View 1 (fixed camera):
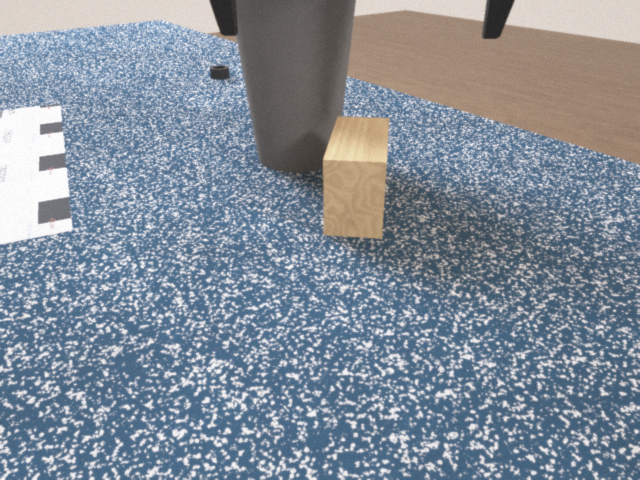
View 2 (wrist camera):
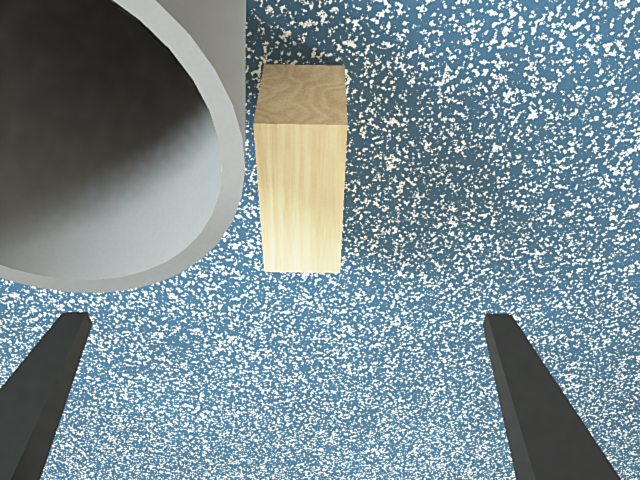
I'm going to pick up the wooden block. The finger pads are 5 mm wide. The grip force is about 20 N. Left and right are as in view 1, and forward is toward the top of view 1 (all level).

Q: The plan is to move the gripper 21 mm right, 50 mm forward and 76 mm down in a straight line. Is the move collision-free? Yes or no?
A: No
